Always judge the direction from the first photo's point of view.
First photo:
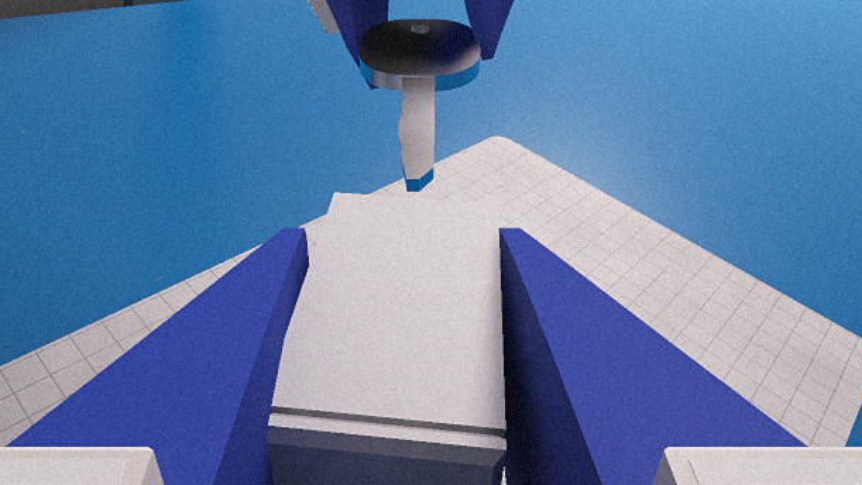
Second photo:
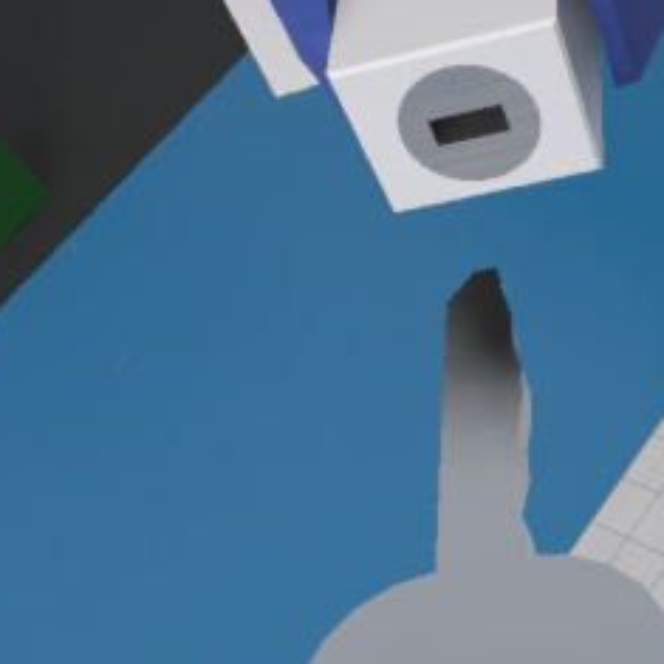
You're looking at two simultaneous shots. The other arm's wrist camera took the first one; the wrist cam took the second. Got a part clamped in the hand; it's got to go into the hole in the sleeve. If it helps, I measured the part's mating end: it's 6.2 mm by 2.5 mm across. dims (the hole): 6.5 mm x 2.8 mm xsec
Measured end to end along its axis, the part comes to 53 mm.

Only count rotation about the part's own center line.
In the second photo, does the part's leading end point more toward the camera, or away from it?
away
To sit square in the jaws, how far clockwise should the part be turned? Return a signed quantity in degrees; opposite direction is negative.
-17
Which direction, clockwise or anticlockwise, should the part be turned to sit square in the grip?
anticlockwise
